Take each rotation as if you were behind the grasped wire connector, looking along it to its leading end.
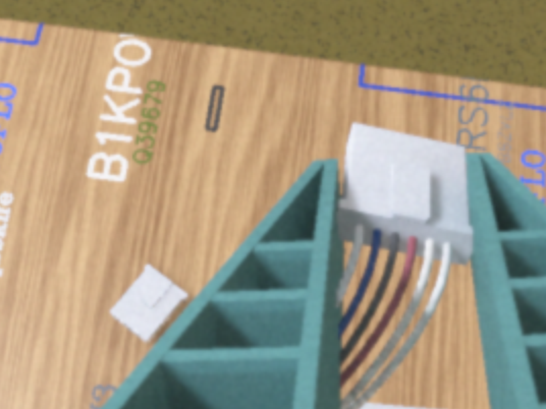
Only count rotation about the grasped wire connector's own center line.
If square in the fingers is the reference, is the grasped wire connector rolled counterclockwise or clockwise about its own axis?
Clockwise
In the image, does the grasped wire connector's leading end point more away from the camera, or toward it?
Away
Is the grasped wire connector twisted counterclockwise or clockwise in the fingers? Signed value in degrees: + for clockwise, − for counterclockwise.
16
